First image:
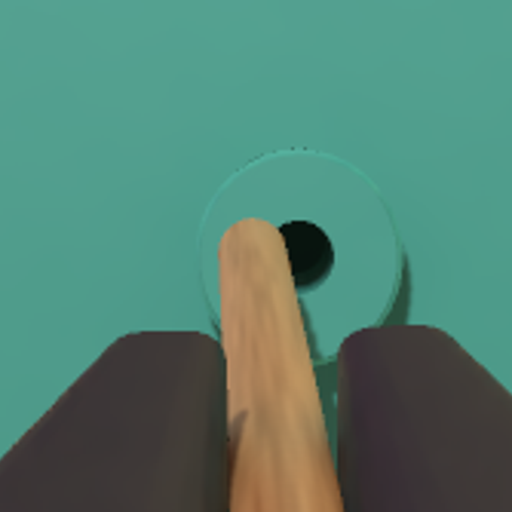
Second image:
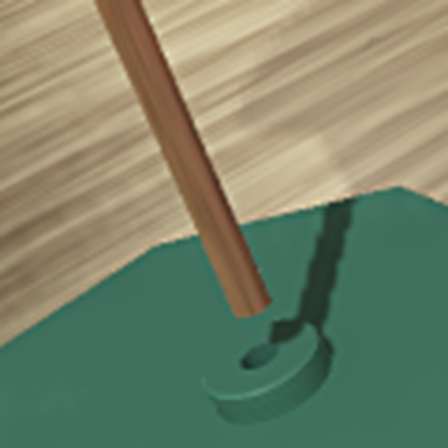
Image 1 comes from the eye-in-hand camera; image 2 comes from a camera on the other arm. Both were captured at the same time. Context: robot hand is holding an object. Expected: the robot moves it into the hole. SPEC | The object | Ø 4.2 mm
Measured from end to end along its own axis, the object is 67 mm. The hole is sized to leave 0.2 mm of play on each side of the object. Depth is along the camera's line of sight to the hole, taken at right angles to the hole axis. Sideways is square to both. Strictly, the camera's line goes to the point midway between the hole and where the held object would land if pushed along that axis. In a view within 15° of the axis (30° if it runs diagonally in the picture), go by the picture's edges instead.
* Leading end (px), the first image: [252, 253]
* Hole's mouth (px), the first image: [298, 257]
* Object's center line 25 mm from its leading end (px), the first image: [263, 342]
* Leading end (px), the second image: [253, 307]
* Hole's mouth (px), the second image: [259, 355]
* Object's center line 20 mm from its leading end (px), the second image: [177, 136]
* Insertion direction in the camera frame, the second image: [0.33, 0.80, 0.51]
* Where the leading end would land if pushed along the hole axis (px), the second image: [279, 357]
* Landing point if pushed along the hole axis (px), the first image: [253, 249]
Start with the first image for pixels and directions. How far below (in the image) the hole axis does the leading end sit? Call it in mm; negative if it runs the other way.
-0.5
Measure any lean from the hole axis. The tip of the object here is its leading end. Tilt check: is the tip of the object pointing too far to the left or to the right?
left
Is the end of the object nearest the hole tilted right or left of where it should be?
left
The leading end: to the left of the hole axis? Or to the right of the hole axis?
Left
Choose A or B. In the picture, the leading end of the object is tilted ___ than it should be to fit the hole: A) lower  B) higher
B
